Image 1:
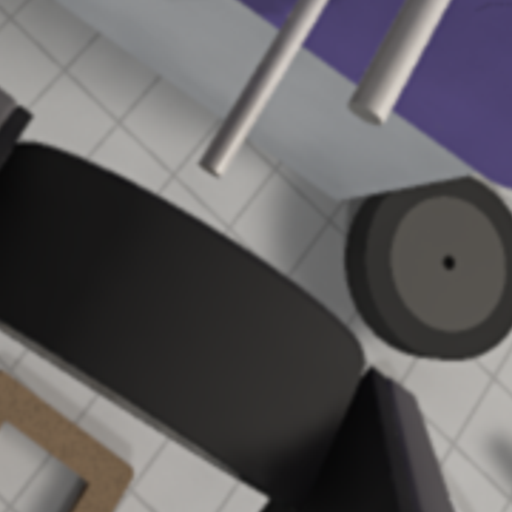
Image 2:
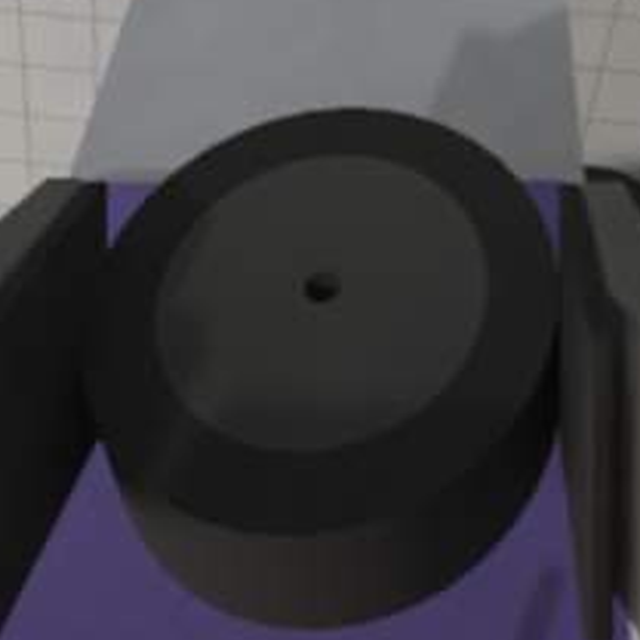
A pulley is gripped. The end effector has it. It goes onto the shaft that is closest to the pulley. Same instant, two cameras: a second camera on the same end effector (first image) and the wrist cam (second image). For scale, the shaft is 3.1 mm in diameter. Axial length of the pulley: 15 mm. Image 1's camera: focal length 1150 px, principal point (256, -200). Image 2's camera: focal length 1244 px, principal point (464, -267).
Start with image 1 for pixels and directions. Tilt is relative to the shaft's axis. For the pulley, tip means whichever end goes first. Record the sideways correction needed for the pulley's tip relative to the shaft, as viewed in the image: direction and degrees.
Right, 2°
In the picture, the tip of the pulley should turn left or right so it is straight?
right
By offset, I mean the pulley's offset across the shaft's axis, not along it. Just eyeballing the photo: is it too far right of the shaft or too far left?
It's too far right.
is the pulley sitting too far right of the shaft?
yes
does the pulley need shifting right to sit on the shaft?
no
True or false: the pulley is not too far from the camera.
True
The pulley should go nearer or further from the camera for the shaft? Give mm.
Further, 5.2 mm.
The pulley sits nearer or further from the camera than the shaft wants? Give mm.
Nearer, 5.2 mm.
